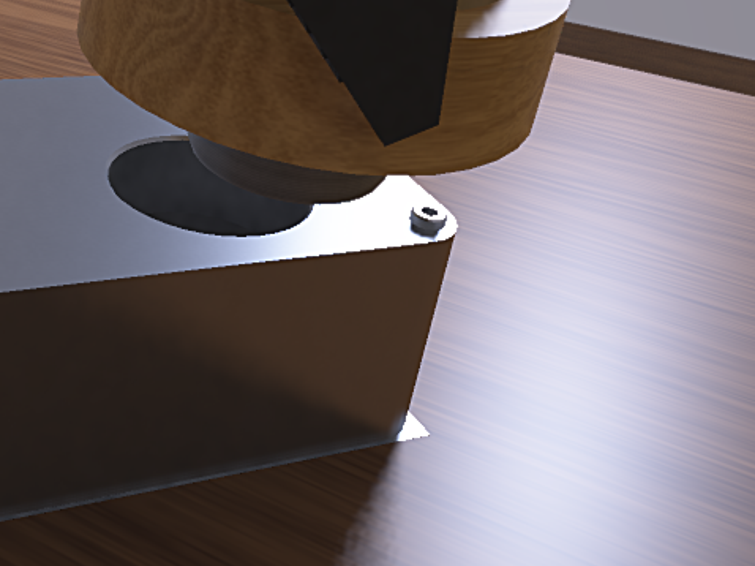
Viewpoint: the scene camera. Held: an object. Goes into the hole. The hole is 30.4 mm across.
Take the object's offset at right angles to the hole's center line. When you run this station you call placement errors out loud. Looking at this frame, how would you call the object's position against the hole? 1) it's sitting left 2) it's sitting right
2
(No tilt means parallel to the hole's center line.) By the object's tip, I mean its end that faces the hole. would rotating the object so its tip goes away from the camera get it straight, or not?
no
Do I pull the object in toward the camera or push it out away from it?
Push it out away from the camera, 24 mm.
